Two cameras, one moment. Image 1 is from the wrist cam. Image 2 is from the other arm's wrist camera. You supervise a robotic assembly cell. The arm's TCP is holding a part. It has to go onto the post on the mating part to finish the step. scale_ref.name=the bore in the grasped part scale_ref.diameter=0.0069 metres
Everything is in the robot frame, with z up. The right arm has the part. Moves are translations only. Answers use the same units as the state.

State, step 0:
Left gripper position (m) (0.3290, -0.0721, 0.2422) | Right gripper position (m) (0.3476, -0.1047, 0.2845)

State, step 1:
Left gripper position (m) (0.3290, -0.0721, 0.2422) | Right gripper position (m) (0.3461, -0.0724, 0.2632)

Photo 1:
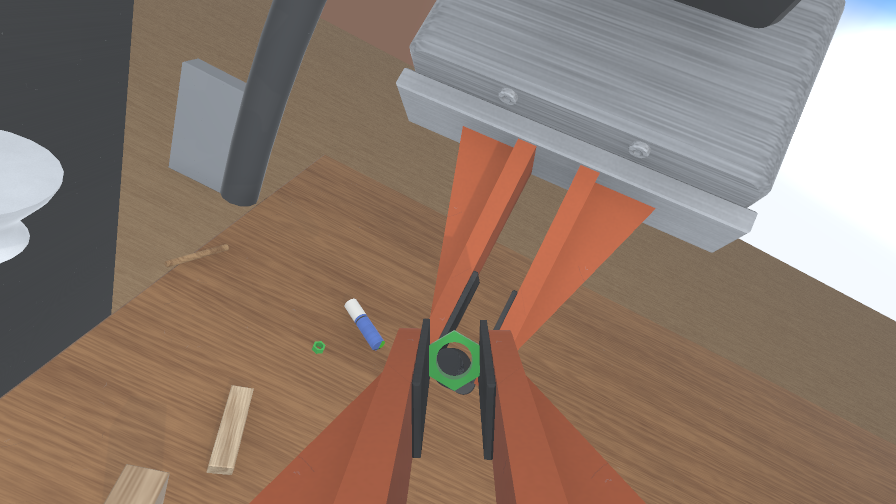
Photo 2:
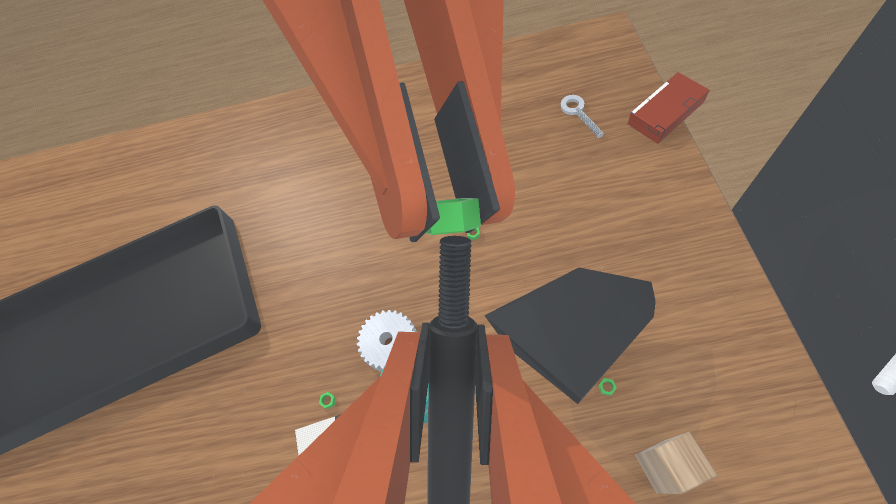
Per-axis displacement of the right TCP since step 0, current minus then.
(-0.0015, 0.0323, -0.0213)
